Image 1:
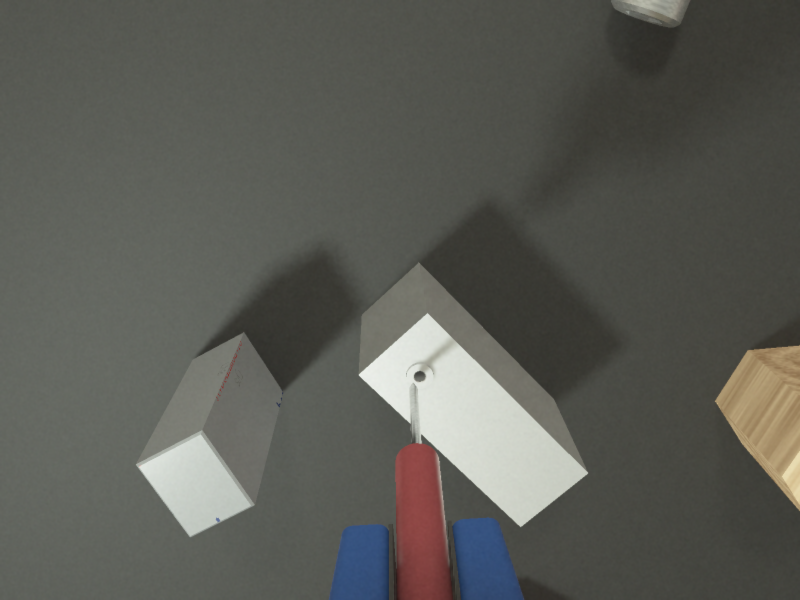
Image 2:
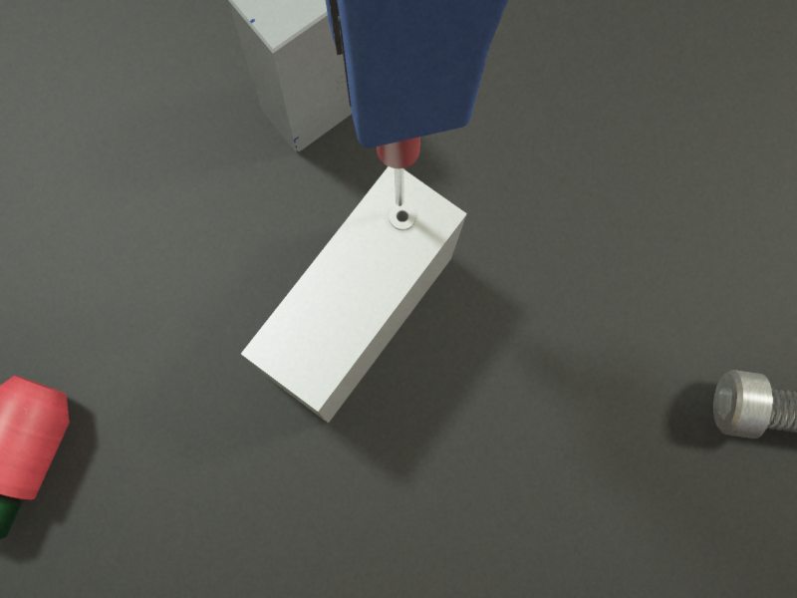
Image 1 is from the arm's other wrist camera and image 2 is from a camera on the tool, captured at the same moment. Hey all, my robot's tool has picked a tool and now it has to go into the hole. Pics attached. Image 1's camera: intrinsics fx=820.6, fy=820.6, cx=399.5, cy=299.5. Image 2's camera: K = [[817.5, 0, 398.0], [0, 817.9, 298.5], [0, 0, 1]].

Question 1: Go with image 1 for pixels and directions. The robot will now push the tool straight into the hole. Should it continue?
No. Shift the tool 1.9 mm to the right. Then guide it straight in.
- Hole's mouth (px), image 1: (419, 376)
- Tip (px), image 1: (412, 383)
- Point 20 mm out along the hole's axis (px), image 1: (424, 413)
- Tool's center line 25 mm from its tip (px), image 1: (415, 435)
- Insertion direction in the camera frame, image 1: [-0.03, -0.32, 0.95]
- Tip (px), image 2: (399, 206)
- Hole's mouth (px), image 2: (402, 216)
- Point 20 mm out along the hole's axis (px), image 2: (405, 188)
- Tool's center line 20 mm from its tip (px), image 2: (399, 176)
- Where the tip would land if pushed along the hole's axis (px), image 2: (399, 209)
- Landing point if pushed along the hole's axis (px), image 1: (412, 378)
